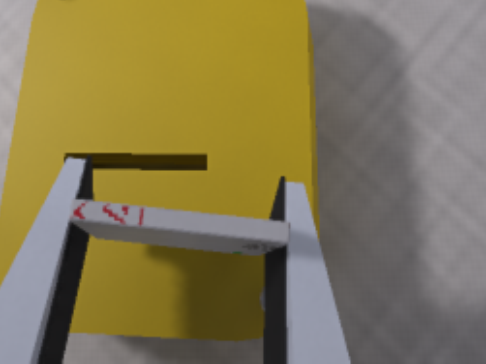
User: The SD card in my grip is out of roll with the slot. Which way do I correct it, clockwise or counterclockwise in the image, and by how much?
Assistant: Counterclockwise, by 3°.
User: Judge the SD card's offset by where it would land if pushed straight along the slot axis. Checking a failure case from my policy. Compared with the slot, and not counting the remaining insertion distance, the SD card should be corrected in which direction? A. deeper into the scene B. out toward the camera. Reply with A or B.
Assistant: A
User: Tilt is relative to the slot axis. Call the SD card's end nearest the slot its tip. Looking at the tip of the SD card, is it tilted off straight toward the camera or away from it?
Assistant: Away
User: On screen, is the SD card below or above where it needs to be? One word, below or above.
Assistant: below
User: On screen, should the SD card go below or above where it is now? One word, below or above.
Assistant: above
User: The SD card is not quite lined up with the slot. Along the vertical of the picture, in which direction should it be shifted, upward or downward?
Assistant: Upward
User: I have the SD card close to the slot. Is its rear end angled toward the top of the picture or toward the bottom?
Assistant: Top
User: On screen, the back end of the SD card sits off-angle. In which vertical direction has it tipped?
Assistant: Up
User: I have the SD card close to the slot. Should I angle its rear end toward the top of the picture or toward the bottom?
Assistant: Bottom
